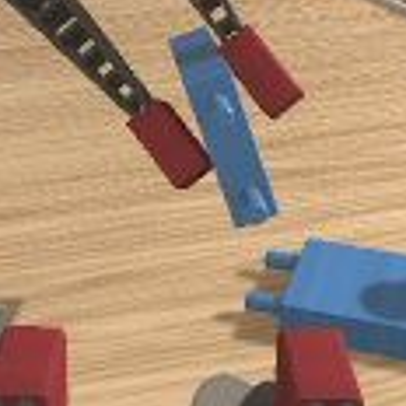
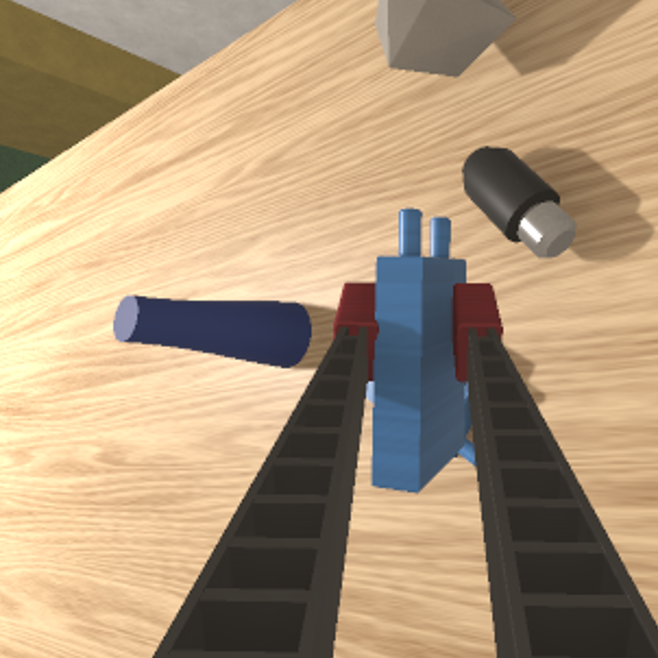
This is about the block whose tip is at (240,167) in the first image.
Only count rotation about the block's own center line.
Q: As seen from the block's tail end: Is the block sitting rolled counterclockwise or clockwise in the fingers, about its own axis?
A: Counterclockwise

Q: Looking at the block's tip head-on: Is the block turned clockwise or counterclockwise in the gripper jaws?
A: Clockwise

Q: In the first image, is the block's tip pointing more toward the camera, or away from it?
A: Toward

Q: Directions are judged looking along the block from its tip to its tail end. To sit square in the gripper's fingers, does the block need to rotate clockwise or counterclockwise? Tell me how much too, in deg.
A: Counterclockwise, 19°
